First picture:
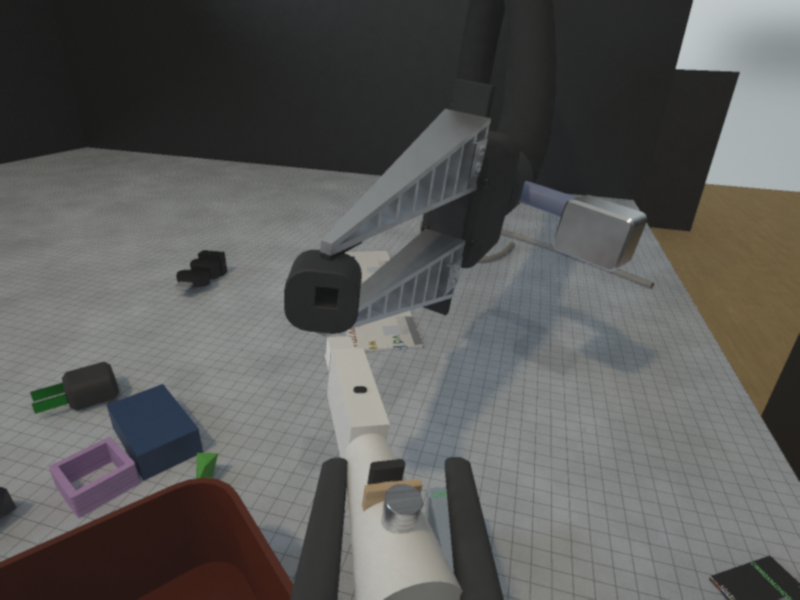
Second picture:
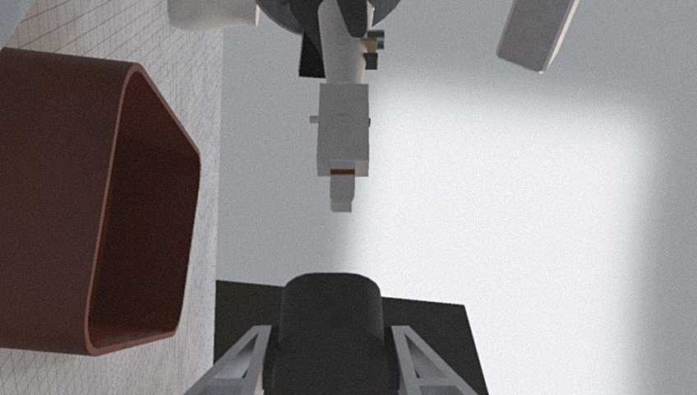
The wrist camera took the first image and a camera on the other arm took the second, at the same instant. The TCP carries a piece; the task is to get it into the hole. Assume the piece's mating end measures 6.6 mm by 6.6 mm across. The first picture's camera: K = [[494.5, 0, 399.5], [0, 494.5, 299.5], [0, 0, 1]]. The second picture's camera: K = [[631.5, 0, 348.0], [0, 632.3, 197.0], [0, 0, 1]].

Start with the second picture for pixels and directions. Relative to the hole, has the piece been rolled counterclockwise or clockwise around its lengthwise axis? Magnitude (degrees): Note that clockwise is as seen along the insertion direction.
clockwise, 1 degree
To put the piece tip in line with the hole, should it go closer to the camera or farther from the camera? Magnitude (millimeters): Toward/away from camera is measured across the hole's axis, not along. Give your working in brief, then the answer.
The second picture: tip at x=342, y=207, hole at x=341, y=299
The first picture: tip at x=337, y=344, hole at x=326, y=298
Let g be the gap along the axis, d the offset away from the second picture's camera, and s the offset to the right in the second picture
s ≈ 0.4 mm
In the second picture it looks 24.2 mm out along the axis: 0.8 g - 0.61 d = 24.2
In the first picture it looks 5.8 mm across the axis (right is positive): -0.99 d - 0.11 s = 5.8
Solving: g = 25.7 mm, d = -5.9 mm
=> farther, 5.9 mm
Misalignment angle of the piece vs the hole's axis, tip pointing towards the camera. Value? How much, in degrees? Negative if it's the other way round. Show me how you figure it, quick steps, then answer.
Tip at x=342, y=207
50 mm back along its center line: x=344, y=70
If it were straight, that would be at x=341, y=99
The difference has a component of 32.1 px closer to the camera
At about 2.67 px/mm, that's 32.1 / 2.67 = 12.0 mm
Its tail end leans asin(12.0 / 50) = 14° that way, so its tip points farther from the camera
=> -14
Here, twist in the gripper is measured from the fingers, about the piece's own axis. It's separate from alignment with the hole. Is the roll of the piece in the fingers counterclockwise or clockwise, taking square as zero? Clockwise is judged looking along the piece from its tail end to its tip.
clockwise
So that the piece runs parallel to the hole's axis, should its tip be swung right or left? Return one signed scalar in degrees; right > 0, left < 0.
1
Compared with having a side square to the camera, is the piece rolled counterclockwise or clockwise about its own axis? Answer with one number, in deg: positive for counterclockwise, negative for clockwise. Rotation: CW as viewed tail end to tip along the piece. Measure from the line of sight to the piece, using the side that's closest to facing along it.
-1
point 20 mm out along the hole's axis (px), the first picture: x=318, y=331
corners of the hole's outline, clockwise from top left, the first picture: x=315, y=286, x=338, y=289, x=336, y=308, x=314, y=306
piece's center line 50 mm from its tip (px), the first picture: x=376, y=486
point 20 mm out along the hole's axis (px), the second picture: x=340, y=238
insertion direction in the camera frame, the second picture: [0.01, 0.69, -0.73]
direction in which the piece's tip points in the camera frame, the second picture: [-0.01, 0.84, -0.54]
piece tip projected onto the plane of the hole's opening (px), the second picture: x=342, y=284
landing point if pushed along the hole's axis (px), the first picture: x=344, y=298
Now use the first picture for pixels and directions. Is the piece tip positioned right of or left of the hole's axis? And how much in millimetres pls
right, 5.8 mm
